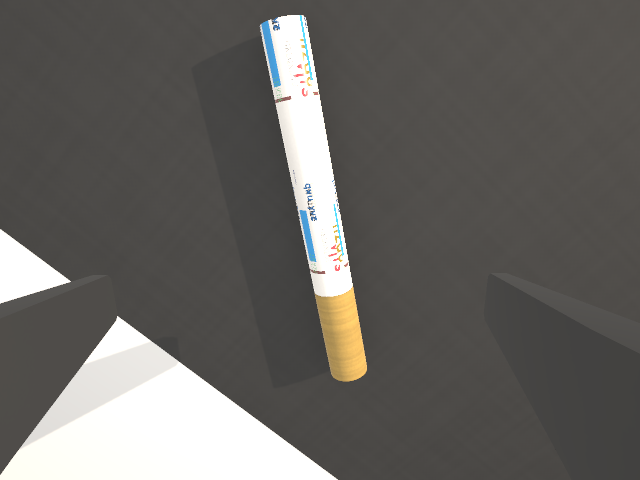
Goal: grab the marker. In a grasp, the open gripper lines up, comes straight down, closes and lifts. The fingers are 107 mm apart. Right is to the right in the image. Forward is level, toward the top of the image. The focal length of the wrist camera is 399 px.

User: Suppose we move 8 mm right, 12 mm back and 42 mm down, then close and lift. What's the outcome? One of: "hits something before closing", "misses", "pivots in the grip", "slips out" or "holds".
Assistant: slips out

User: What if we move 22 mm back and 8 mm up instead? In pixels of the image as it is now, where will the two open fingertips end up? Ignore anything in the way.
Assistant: [112, 376] and [486, 377]

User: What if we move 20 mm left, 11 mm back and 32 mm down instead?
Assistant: [109, 284] and [396, 283]

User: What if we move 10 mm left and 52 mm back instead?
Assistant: [109, 440] and [434, 442]

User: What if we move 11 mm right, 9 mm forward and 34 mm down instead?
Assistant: [187, 234] and [484, 232]

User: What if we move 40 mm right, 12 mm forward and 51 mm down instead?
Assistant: [273, 216] and [544, 213]

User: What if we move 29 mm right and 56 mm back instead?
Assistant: [227, 452] and [555, 454]

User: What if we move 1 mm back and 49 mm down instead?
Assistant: [176, 245] and [440, 243]

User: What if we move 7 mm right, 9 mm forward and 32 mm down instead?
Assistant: [175, 235] and [474, 233]
